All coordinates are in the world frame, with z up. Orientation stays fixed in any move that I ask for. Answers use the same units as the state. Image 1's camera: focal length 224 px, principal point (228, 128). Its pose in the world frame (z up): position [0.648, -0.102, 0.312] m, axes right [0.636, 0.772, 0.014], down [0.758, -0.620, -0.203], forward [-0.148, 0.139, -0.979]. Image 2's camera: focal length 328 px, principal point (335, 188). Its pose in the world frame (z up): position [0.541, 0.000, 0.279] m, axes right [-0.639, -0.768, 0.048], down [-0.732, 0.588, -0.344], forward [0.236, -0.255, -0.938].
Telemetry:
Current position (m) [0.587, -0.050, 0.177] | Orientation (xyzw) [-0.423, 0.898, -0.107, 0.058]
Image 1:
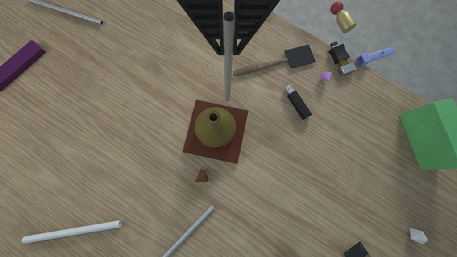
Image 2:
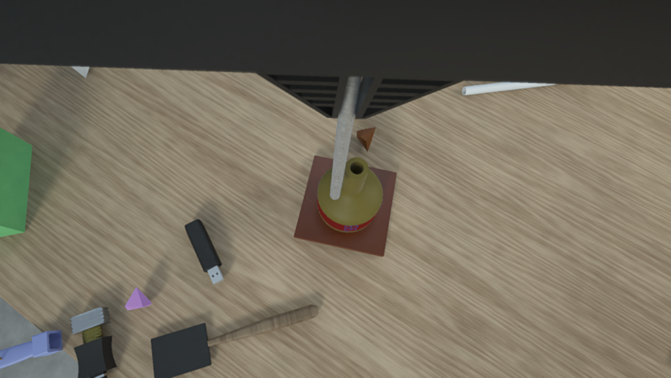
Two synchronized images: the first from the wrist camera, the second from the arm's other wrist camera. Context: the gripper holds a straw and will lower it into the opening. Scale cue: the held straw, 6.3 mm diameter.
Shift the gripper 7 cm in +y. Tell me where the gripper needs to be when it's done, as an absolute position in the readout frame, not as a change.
[0.587, 0.020, 0.177]
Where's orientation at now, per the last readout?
[-0.423, 0.898, -0.107, 0.058]
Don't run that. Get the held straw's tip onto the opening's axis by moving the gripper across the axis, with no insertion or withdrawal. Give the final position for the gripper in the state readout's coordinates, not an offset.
[0.593, -0.074, 0.177]
